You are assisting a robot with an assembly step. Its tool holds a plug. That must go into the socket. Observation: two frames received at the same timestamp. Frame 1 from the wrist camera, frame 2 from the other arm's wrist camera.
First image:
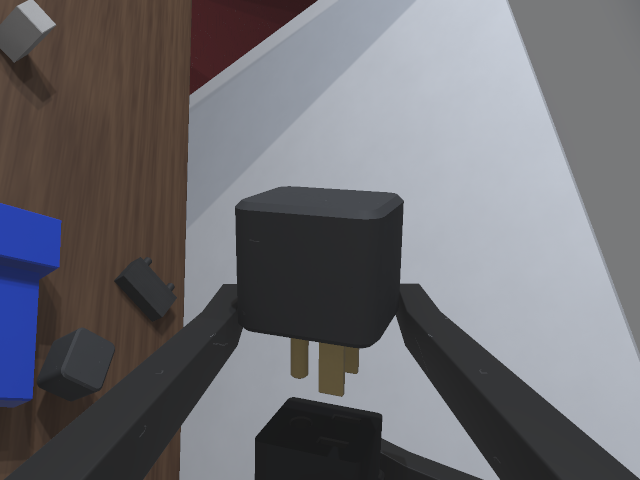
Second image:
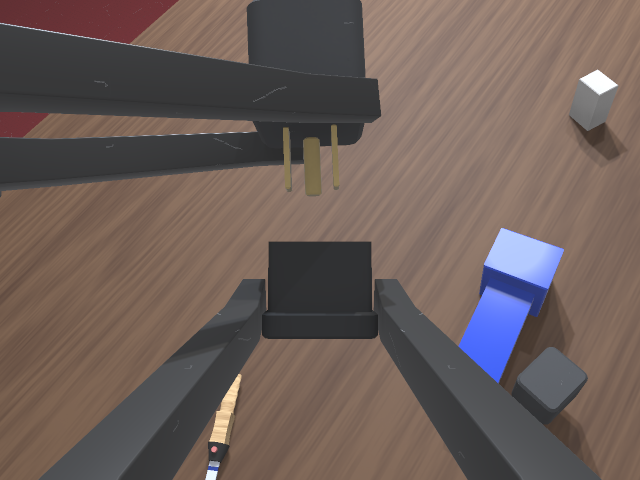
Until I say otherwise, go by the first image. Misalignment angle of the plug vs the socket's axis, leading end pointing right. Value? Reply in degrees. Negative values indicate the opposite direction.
1.0

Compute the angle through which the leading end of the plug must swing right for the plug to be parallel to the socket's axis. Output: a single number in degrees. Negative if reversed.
-1.0

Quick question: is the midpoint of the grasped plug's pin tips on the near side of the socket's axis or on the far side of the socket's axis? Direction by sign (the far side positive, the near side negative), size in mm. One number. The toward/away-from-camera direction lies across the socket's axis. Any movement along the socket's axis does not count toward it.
-1.8

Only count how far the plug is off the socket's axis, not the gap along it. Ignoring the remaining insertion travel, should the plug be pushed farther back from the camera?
Yes.

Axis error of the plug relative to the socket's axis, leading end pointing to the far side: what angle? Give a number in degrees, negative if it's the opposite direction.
2.3

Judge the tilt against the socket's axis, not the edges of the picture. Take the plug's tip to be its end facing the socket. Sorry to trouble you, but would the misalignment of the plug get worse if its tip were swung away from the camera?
Yes
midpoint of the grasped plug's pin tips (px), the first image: (320, 379)
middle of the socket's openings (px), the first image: (321, 426)
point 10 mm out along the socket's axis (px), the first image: (322, 391)
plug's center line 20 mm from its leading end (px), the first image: (321, 306)
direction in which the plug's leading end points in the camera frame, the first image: [-0.01, 0.97, 0.24]
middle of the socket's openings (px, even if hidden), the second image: (319, 244)
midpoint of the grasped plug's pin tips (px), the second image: (313, 192)
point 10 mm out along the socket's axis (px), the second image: (319, 208)
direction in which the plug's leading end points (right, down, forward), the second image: [0.04, 1.00, -0.07]
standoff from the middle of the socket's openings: 14.4 mm
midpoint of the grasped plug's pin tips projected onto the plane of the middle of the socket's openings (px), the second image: (313, 244)
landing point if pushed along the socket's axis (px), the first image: (318, 429)
